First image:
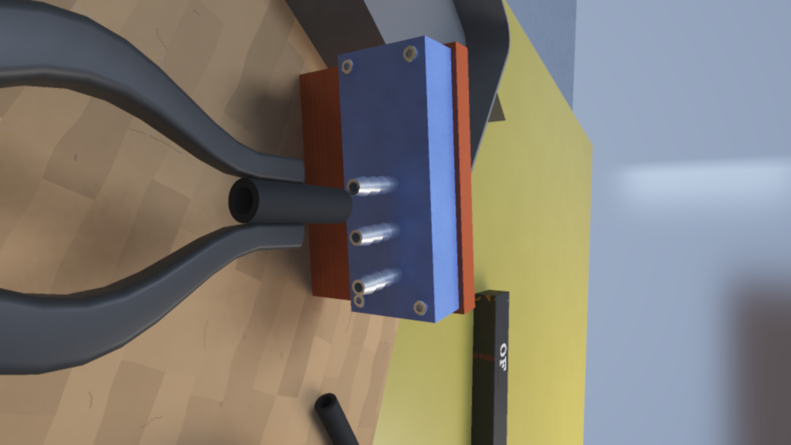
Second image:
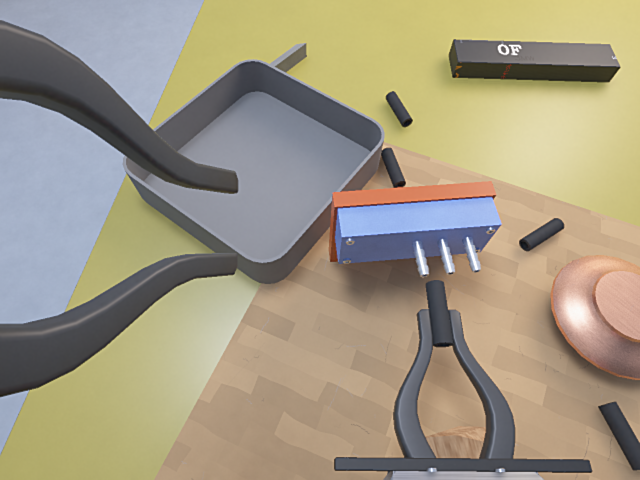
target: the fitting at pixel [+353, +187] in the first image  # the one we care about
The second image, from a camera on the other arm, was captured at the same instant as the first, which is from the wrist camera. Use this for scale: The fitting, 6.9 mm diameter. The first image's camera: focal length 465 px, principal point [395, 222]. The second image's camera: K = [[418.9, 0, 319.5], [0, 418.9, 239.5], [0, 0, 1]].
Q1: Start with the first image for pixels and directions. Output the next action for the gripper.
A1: Tilt the held hose's rear end 6° down in the image, pivoting on its leading end. Shift the held hose 6 mm up in the image and 3 mm towards the camera. Then push it straight on.
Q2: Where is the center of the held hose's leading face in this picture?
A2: [338, 206]
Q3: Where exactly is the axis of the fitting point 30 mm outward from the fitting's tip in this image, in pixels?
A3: [288, 190]
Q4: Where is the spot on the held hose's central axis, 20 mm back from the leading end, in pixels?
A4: [296, 203]
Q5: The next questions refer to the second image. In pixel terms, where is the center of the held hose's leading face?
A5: [434, 283]
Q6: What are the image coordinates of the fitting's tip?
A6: [424, 275]
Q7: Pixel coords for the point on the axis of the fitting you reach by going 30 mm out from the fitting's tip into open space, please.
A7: [435, 321]
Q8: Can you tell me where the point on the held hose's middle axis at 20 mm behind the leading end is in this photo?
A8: [438, 313]
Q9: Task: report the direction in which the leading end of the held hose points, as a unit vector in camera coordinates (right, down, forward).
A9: [0.01, -0.87, 0.49]
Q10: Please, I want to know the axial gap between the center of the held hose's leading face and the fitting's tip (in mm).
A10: 5
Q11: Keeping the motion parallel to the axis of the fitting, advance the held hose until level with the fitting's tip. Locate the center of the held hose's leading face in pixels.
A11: [432, 276]
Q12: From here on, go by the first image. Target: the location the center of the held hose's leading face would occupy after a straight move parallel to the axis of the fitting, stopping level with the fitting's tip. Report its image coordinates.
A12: [348, 205]
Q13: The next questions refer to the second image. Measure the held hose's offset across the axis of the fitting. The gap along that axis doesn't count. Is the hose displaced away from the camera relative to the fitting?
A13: Yes
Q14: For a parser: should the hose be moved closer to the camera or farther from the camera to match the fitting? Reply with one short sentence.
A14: It should be moved closer to the camera.
